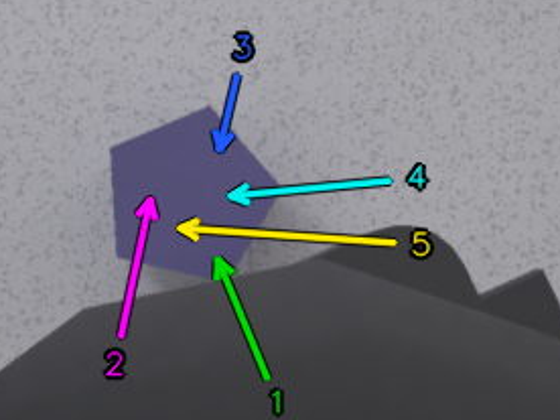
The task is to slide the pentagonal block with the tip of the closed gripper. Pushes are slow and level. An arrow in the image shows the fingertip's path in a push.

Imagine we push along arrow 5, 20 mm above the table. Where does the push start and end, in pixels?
From (393, 242) to (180, 228)

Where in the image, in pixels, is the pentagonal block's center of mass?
(193, 199)

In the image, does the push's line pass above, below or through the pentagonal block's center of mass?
Below it

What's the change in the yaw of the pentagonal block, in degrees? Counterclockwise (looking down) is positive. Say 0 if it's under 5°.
-36
